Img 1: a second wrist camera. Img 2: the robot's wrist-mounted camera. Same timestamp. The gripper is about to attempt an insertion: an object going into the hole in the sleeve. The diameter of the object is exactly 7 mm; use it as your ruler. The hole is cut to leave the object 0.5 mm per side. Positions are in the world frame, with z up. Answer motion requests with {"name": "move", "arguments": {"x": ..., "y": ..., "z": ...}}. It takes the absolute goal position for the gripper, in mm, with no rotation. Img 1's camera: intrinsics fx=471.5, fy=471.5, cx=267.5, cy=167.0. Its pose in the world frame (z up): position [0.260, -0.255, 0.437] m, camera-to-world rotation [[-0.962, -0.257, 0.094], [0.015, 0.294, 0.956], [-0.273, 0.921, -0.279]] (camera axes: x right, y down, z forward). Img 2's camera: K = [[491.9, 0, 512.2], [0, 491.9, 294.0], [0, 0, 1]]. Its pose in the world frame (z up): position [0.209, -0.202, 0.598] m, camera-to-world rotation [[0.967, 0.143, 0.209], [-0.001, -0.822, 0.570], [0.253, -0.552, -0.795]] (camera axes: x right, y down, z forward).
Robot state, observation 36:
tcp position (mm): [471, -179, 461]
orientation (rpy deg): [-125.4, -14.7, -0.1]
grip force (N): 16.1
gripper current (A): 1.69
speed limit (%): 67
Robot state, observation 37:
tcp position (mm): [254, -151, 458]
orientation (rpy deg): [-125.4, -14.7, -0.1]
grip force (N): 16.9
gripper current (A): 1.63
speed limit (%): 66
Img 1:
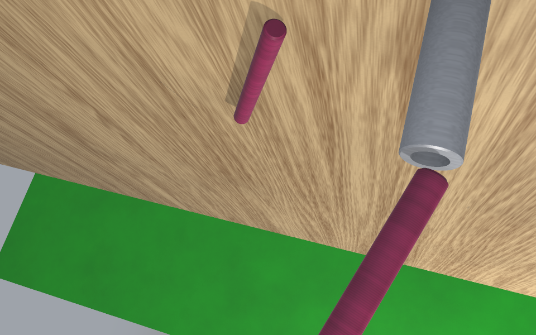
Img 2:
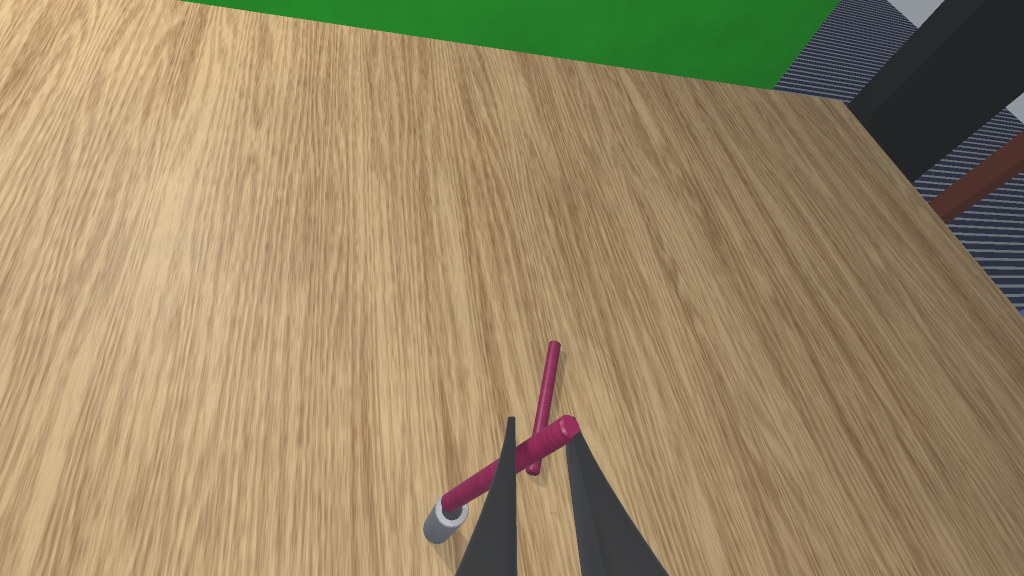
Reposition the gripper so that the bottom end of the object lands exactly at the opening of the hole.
{"name": "move", "arguments": {"x": 256, "y": -153, "z": 455}}
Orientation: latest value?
[-125.4, -14.7, -0.1]
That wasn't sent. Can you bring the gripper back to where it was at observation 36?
{"name": "move", "arguments": {"x": 471, "y": -179, "z": 461}}
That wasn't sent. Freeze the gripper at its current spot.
{"name": "move", "arguments": {"x": 254, "y": -151, "z": 458}}
